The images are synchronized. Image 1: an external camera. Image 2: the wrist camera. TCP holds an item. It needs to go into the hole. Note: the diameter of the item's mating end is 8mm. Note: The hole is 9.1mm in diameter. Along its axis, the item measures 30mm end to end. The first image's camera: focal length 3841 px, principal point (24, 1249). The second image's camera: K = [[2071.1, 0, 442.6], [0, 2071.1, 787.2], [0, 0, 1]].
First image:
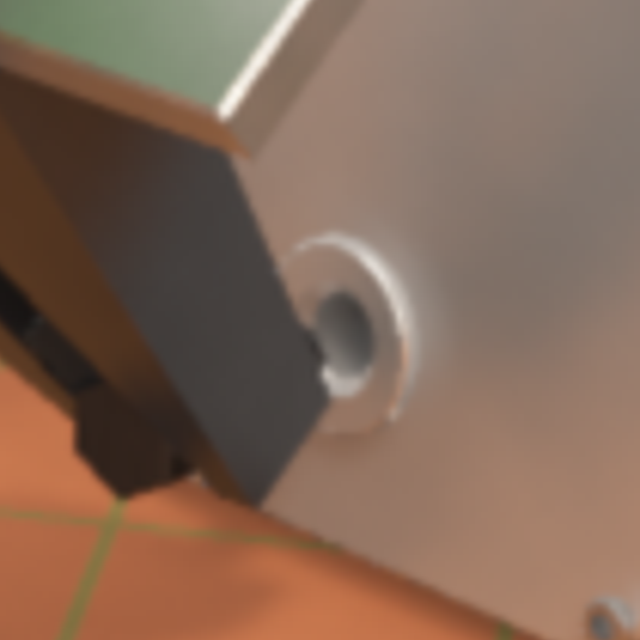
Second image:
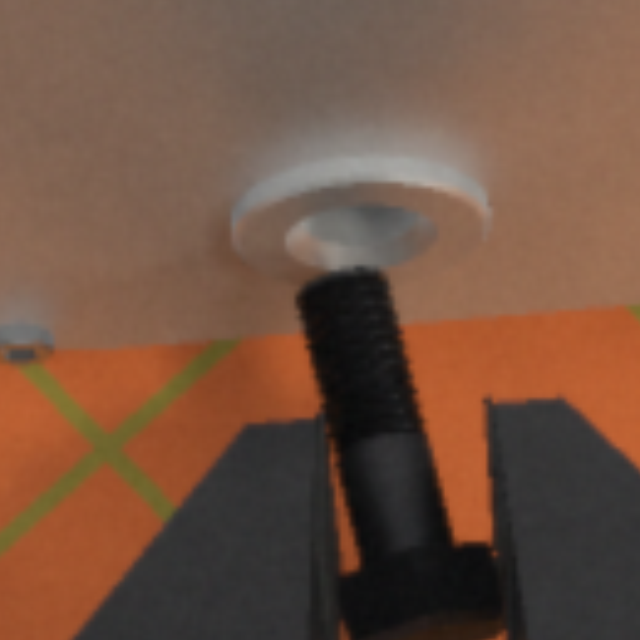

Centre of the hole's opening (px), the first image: (333, 339)
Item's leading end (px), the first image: (296, 355)
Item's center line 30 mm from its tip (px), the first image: (120, 436)
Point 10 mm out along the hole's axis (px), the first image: (265, 359)
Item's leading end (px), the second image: (341, 287)
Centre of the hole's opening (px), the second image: (361, 239)
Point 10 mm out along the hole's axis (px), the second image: (371, 357)
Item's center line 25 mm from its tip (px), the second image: (414, 580)
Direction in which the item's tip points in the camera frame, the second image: [-0.24, -0.96, 0.15]
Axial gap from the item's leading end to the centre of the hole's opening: 3 mm
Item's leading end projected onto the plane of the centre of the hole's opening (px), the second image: (338, 250)
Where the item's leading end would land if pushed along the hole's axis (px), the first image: (318, 348)
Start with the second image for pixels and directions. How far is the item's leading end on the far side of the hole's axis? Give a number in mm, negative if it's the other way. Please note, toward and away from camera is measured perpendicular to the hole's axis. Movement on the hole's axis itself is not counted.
2
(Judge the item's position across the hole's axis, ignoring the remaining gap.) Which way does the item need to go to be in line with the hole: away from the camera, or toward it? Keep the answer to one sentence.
It needs to go toward the camera.
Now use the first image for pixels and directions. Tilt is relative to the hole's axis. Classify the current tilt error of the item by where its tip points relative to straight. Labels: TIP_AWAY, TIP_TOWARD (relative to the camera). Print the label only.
TIP_AWAY
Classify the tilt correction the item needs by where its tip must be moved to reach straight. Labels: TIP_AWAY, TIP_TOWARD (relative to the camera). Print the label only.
TIP_TOWARD
